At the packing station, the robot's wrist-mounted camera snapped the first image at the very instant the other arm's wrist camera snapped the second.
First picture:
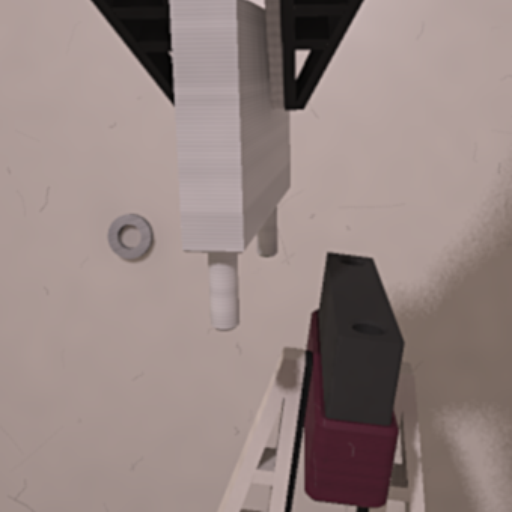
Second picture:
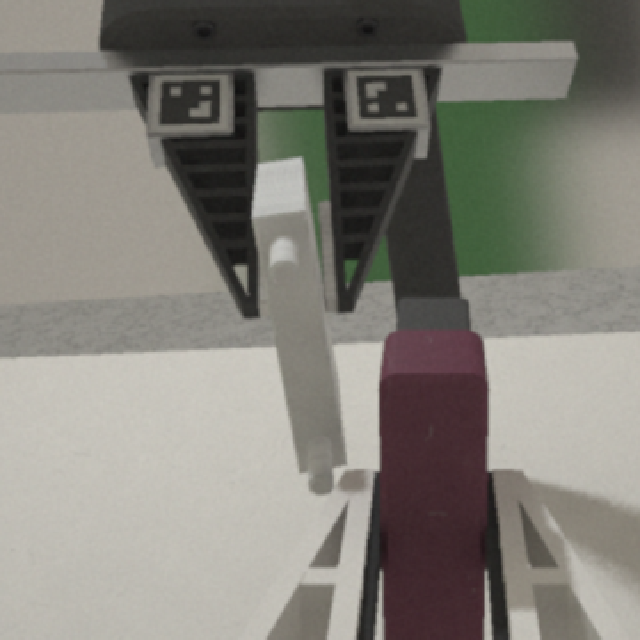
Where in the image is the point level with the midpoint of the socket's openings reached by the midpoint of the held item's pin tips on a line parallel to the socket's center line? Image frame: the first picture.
[249, 291]
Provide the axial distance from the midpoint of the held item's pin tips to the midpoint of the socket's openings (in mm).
1.1 mm
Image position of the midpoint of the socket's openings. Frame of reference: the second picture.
[433, 439]
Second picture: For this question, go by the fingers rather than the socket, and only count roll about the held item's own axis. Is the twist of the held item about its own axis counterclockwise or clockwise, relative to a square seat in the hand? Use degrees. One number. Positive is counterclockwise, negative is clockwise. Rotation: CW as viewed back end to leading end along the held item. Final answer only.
-6
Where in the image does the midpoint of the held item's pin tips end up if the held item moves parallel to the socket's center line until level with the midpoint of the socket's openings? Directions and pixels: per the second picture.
[302, 388]
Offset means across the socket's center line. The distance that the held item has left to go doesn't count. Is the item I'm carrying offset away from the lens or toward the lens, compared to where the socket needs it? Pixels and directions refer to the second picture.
It's offset toward the lens.
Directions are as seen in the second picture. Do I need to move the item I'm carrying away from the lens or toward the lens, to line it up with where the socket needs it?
I need to move it away from the lens.
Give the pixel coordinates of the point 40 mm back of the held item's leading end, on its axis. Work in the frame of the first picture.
[242, 48]
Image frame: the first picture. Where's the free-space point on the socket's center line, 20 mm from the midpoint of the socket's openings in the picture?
[375, 185]
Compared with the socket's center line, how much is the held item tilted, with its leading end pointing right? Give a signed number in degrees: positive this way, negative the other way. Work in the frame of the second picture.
8
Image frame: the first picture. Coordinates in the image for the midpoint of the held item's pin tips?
[249, 285]
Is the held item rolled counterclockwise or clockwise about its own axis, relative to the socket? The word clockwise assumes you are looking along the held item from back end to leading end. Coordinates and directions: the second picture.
Clockwise
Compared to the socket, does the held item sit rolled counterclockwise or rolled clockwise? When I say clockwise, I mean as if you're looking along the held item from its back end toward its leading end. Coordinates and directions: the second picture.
Clockwise
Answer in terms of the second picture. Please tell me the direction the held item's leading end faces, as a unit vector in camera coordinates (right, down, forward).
[0.14, 0.31, -0.94]
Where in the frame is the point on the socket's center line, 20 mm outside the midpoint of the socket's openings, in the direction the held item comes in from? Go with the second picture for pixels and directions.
[433, 379]
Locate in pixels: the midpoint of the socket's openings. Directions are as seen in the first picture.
[358, 289]
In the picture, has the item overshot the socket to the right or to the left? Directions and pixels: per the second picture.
It has overshot to the left.
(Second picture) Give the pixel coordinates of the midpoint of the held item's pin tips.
[303, 385]
